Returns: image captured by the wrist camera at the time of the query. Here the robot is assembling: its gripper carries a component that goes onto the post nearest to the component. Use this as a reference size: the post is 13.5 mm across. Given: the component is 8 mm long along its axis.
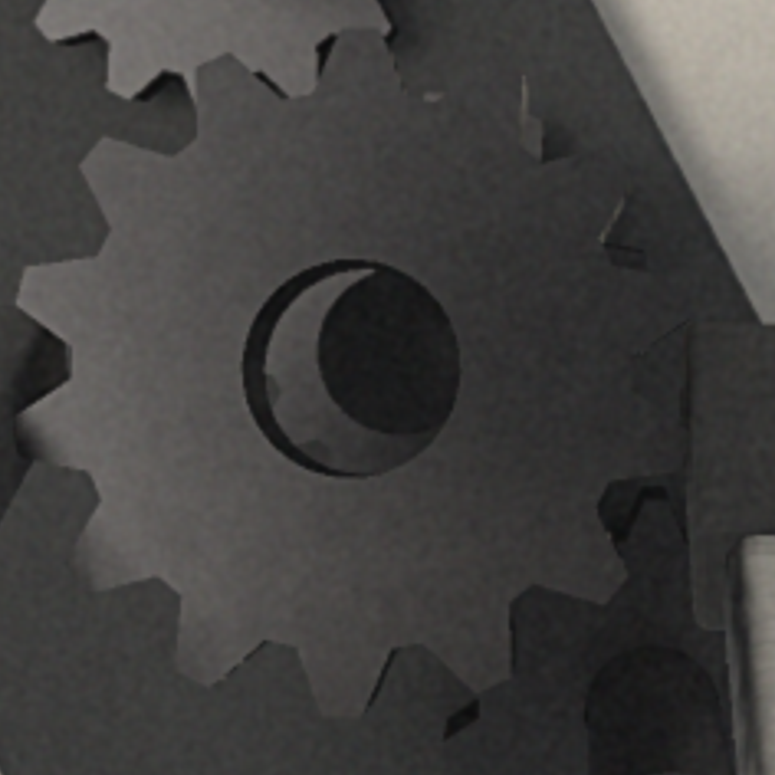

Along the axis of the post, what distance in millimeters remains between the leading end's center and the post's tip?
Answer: Can't tell exactly when looking along the axis: probably 19 to 35 mm. A side view would help.
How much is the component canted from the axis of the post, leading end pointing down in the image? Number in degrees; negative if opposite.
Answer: 8.4
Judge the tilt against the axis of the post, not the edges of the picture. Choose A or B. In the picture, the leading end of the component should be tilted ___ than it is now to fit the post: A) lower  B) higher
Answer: B
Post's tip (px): (400, 352)
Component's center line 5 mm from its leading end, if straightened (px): (358, 380)
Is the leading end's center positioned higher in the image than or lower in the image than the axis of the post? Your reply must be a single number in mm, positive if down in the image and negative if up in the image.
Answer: -1.2
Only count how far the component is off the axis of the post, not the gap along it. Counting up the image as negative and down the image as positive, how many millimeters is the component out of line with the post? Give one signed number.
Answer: -1.2 mm
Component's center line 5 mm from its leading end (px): (357, 369)
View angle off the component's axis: 7.0 degrees
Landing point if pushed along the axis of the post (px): (399, 337)
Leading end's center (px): (367, 371)
